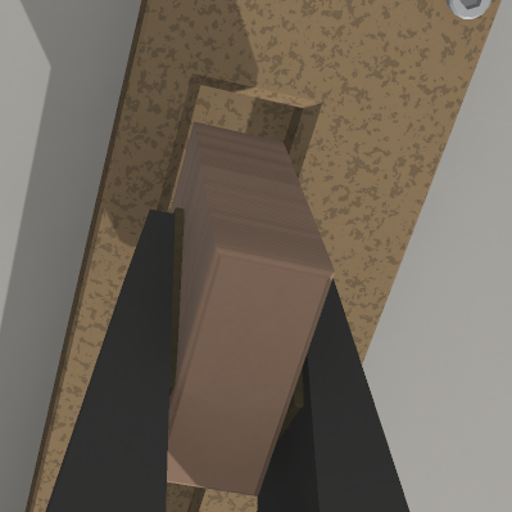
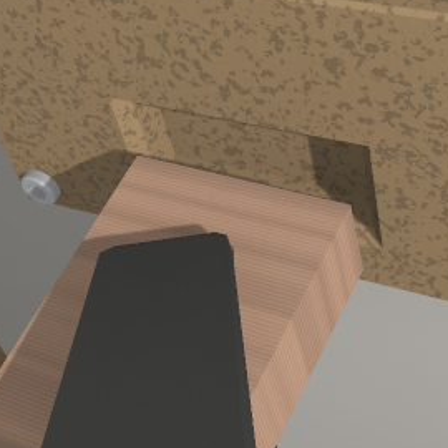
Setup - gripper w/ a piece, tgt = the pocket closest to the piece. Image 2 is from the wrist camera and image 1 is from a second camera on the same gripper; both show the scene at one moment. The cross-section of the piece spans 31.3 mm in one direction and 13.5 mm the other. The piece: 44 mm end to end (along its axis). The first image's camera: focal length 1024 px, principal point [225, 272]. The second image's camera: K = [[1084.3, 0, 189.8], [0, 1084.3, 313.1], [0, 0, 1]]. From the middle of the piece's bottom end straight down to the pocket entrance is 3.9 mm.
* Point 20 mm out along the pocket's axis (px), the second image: [179, 286]
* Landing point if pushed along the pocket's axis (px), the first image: [209, 215]
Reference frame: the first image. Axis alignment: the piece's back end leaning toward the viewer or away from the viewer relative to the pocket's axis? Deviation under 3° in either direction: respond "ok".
ok
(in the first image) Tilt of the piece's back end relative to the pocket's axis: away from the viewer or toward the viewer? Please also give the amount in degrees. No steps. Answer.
2° toward
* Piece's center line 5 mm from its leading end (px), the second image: [235, 235]
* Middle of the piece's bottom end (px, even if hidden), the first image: [211, 225]
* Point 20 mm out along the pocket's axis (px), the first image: [241, 263]
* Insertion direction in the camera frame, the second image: [0.44, -0.77, 0.45]
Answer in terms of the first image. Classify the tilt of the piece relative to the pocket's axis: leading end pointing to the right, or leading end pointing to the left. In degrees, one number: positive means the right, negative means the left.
+1
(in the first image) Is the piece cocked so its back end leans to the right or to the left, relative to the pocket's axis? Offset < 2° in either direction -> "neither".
neither
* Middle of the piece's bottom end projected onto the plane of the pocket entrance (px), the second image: [263, 186]
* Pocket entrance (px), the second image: [245, 173]
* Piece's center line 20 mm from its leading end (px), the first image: [221, 286]
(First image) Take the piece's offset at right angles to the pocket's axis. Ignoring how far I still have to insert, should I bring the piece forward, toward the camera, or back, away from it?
I should bring it forward.
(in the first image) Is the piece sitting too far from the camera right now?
Yes
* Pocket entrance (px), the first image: [225, 203]
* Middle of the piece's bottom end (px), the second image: [251, 207]
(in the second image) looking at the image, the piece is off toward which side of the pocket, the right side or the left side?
the right side
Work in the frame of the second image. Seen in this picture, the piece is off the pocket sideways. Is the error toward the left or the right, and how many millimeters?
Toward the right, 3 mm
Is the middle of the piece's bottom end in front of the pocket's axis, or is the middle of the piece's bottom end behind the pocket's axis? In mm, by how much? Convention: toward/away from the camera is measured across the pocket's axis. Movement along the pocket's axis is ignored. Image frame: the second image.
0 mm
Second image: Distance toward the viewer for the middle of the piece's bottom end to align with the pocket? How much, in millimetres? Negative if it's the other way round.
0
